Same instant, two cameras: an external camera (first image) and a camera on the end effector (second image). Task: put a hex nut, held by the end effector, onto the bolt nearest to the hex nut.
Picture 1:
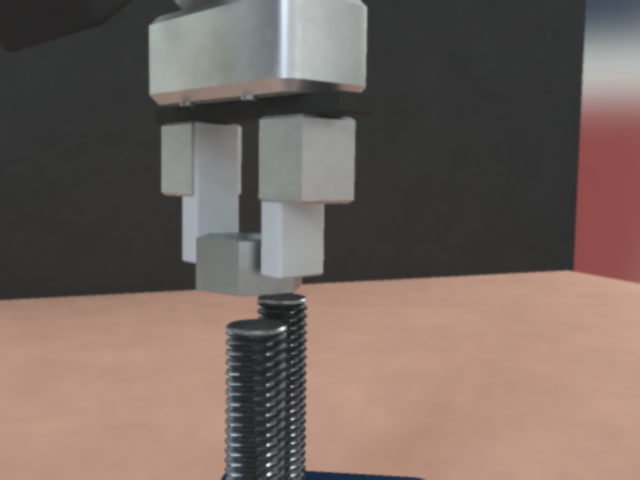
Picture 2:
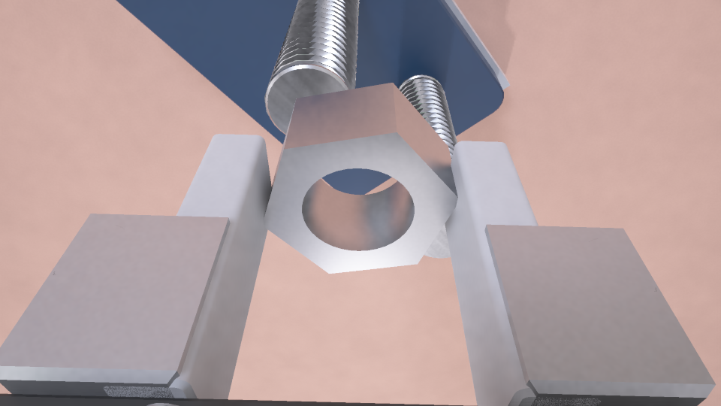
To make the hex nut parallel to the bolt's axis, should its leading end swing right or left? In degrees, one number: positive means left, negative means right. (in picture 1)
0.0
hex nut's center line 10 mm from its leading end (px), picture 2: (358, 188)

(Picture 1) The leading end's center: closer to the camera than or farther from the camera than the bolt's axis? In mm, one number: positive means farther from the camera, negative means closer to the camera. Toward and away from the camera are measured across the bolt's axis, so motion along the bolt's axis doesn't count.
12.7

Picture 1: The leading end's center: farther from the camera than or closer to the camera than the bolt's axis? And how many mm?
12.7 mm farther
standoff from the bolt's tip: 9.9 mm
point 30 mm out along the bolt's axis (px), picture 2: (291, 198)
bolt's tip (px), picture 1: (256, 324)
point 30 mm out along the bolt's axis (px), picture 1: (257, 230)
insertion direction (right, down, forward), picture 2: [0.01, -0.67, 0.74]
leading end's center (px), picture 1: (250, 287)
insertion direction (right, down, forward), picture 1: [-0.01, 1.00, 0.09]
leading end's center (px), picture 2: (359, 158)
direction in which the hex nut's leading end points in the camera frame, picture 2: [0.01, -0.67, 0.74]
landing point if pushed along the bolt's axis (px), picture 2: (360, 132)
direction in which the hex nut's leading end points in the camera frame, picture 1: [-0.01, 1.00, 0.09]
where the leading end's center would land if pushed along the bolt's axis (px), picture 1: (250, 316)
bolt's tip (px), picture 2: (309, 107)
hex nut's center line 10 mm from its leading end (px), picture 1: (250, 257)
